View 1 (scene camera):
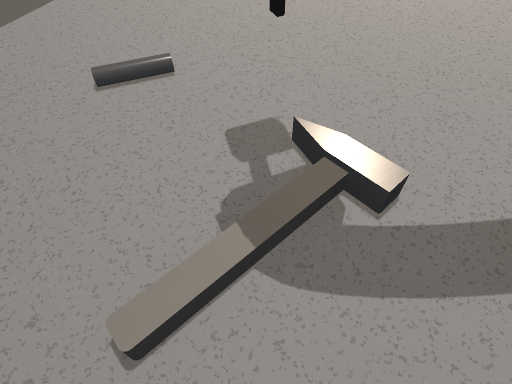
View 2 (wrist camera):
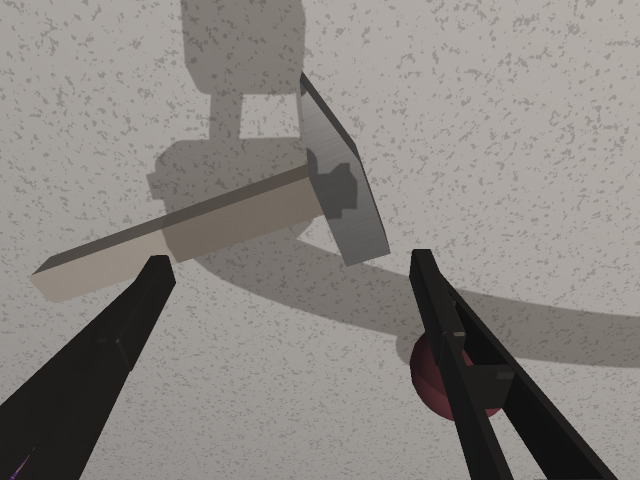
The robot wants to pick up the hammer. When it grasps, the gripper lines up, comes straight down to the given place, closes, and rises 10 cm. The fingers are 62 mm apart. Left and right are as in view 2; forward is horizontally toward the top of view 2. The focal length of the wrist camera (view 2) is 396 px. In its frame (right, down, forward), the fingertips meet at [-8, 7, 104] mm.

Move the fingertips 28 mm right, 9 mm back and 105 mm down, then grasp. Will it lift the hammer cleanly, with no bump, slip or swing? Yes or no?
Yes

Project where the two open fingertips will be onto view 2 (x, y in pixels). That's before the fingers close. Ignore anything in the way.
[300, 159] and [425, 156]

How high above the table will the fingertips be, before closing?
18 mm

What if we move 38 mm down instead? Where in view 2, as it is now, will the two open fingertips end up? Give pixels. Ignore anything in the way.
[208, 203] and [389, 199]

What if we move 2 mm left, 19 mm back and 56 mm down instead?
[221, 224] and [374, 220]

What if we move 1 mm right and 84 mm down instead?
[237, 156] and [377, 152]

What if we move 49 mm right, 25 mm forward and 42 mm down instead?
[351, 128] and [548, 122]
